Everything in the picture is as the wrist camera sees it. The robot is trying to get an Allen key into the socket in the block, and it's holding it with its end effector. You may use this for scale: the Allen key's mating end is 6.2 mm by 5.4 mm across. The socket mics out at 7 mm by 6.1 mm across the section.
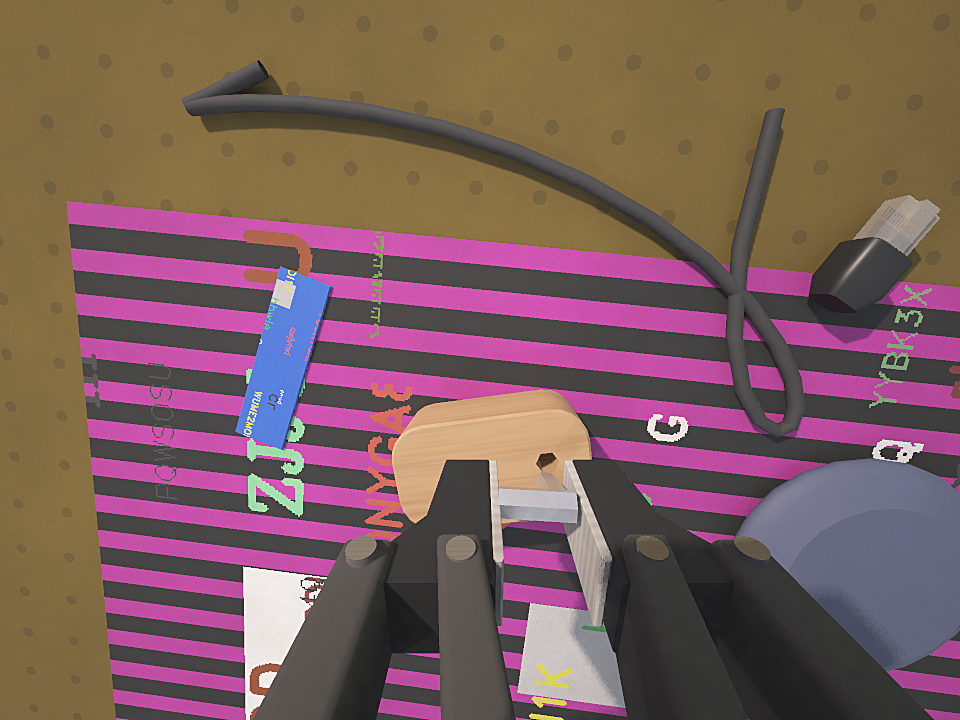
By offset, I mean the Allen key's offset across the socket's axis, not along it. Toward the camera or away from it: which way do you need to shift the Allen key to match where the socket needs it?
Toward
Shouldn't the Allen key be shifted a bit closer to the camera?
Yes
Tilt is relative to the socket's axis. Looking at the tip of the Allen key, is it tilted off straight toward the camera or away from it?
Away
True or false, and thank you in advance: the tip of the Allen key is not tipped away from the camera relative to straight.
False
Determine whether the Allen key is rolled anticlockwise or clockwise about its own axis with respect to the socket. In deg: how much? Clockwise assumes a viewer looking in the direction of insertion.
Clockwise, 9°
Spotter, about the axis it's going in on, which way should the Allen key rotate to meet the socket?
Counterclockwise
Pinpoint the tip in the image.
(545, 482)
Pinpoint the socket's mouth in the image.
(547, 462)
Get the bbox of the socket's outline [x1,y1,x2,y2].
[536, 452, 558, 472]
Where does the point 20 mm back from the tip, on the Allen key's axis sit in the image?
(552, 494)
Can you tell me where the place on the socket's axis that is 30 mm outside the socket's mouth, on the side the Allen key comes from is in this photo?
(565, 524)
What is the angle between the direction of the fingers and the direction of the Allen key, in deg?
31°
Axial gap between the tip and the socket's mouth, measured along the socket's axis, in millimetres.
8 mm
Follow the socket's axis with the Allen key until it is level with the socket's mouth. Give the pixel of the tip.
(542, 469)
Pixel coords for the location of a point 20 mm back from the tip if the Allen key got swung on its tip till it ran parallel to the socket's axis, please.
(556, 526)
